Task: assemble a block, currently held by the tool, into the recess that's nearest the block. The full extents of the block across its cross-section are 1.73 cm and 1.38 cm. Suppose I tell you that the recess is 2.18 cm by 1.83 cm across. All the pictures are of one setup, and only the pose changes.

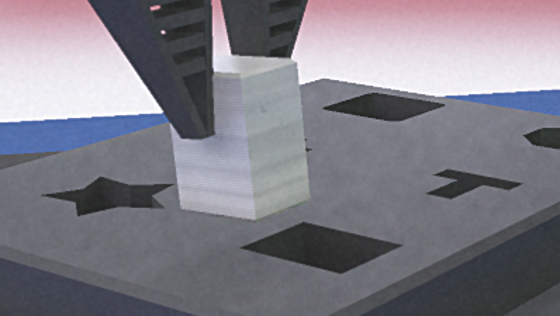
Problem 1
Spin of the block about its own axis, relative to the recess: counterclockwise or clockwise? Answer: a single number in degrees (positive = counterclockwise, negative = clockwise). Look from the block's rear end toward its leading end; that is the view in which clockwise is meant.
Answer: -3
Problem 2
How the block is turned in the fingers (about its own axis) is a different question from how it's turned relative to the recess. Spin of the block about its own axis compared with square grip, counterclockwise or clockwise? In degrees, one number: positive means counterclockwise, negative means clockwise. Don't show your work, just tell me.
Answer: -9
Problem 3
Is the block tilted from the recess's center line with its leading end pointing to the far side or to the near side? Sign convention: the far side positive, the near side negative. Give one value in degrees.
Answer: -2
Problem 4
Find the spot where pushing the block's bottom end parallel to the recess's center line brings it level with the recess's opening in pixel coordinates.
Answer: x=246, y=246

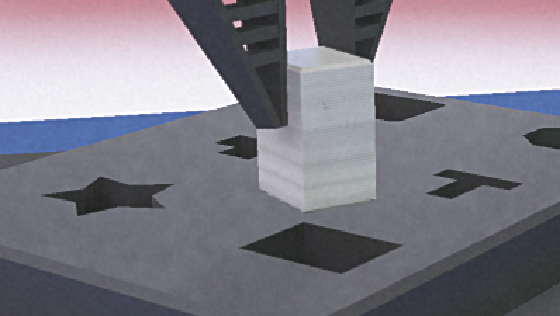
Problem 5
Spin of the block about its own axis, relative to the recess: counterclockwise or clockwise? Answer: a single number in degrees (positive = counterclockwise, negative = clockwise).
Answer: -25
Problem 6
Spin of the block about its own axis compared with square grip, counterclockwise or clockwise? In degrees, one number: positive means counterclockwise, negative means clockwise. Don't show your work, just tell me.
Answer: -25
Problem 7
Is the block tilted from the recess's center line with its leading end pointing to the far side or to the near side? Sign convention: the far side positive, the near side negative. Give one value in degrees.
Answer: -1
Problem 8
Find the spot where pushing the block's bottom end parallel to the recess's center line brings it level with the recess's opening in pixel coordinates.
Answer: x=316, y=234

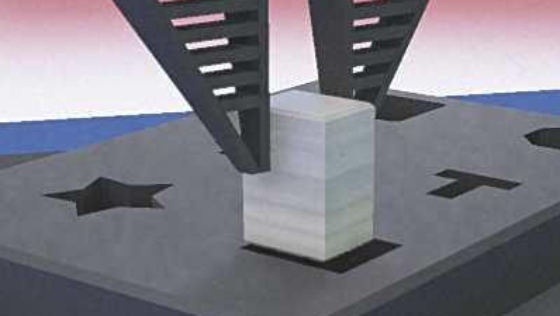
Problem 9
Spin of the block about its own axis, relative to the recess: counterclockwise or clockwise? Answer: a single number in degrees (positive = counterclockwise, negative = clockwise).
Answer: 0
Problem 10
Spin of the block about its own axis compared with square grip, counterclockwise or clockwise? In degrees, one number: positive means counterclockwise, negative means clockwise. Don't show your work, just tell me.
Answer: 15
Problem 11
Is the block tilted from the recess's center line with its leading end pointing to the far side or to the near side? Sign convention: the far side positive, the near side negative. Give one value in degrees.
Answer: 0
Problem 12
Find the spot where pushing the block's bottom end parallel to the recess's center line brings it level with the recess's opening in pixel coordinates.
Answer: x=308, y=246

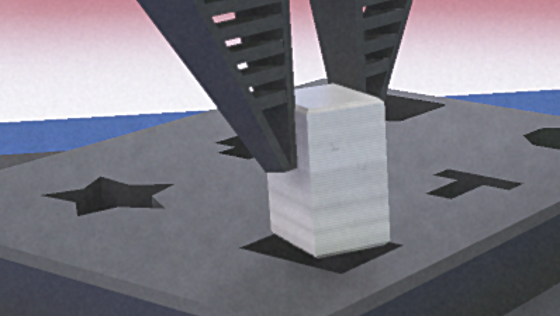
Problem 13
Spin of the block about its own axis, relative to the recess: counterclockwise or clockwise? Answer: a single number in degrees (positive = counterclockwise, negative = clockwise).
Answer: -27
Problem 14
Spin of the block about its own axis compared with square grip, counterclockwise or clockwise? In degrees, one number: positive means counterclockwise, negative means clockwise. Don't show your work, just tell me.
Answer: -27
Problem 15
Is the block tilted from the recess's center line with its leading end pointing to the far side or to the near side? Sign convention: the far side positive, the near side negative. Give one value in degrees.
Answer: -2
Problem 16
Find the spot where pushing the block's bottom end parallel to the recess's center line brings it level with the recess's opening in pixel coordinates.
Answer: x=329, y=253

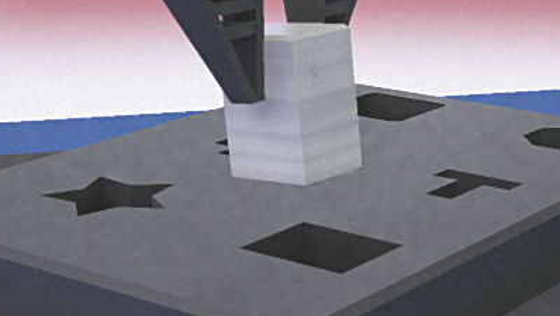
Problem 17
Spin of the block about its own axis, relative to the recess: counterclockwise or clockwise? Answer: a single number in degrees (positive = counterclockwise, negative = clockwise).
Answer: -6
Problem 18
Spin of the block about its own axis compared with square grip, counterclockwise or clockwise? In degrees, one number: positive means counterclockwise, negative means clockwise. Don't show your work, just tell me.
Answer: -7
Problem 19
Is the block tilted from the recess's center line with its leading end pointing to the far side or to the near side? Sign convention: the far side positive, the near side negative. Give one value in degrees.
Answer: -3
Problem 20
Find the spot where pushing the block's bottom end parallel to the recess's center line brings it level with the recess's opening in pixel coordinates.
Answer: x=297, y=246

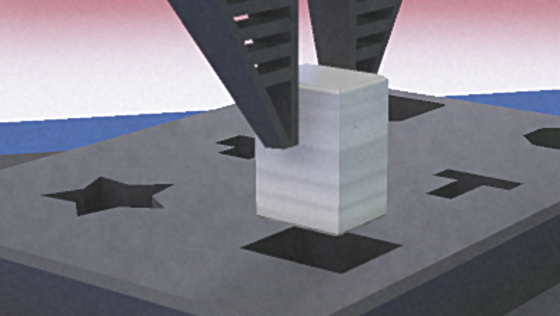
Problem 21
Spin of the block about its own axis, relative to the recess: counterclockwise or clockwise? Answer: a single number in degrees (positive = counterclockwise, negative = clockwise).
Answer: 0
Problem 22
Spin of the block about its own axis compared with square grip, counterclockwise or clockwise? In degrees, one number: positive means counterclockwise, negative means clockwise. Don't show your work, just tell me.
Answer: 0
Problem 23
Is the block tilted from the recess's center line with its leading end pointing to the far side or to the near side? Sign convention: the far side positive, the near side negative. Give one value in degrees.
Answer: 0
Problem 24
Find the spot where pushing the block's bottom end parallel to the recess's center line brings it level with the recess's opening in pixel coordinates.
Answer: x=321, y=246

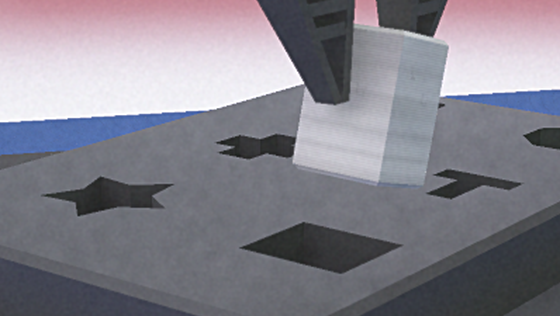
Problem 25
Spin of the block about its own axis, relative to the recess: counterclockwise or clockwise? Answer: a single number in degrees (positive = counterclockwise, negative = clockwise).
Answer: 0
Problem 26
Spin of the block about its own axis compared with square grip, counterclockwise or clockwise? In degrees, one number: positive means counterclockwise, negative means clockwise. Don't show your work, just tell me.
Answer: 0
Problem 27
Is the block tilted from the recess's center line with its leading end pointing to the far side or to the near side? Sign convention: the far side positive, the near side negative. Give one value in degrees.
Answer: -12
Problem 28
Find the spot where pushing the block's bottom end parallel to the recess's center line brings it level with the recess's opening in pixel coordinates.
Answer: x=356, y=255

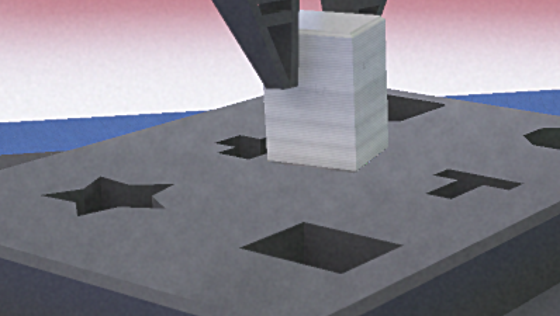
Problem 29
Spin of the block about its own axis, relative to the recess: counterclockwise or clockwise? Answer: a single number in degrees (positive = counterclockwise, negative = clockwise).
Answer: 11
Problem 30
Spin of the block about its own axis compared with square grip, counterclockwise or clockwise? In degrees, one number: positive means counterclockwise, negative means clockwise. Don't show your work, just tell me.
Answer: 11
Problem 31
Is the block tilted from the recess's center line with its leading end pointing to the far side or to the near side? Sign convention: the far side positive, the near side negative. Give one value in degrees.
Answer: 3
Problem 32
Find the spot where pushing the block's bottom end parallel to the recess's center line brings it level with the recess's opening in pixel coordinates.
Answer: x=328, y=219
